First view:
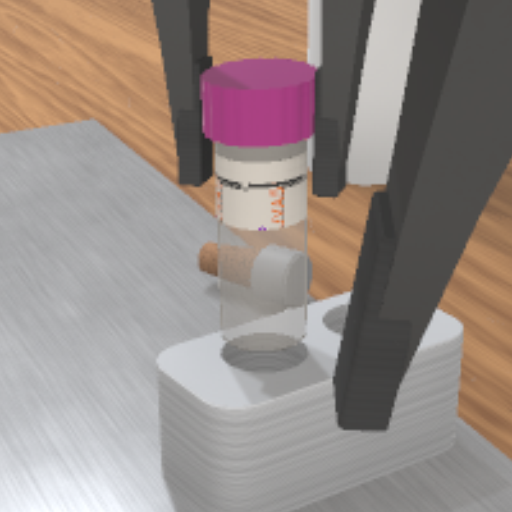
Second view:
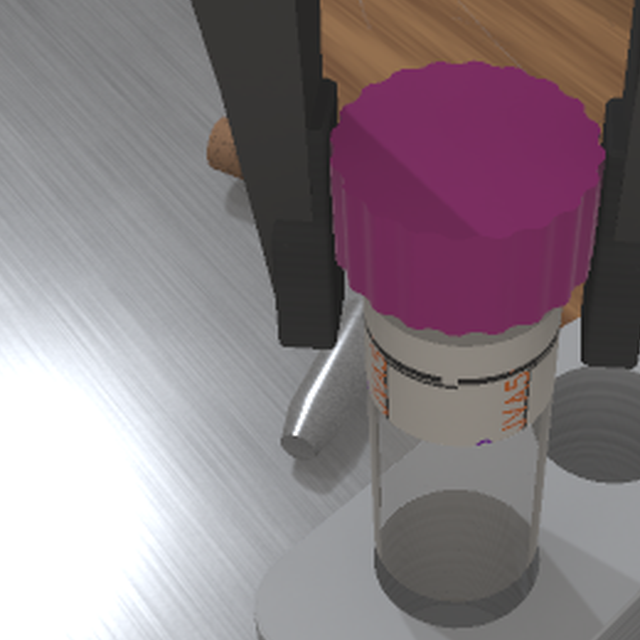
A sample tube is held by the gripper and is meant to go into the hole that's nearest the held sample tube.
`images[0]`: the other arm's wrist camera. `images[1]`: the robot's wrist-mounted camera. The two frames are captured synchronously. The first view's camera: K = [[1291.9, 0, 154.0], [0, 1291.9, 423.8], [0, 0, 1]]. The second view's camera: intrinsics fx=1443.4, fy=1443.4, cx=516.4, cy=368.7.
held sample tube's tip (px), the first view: (263, 335)
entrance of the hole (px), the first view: (264, 352)
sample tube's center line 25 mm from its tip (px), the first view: (262, 241)
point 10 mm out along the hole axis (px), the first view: (264, 315)
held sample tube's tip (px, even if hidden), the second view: (456, 535)
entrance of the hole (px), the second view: (456, 556)
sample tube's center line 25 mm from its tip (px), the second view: (459, 412)
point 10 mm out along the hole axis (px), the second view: (458, 511)
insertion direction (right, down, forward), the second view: [-0.06, 0.66, 0.75]
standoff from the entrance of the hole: 0.005 m
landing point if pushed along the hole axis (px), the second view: (455, 556)
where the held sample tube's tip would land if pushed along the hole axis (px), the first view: (263, 352)

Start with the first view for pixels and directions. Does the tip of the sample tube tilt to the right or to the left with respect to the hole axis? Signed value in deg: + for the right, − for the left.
1

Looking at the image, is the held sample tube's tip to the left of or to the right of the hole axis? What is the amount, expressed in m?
0.000 m
